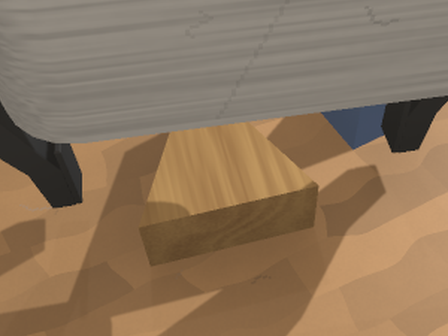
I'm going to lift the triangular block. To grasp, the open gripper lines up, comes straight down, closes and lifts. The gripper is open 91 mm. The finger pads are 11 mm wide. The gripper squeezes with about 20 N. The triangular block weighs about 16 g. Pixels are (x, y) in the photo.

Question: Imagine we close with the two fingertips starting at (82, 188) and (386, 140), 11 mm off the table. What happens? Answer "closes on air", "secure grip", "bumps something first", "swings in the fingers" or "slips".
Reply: secure grip
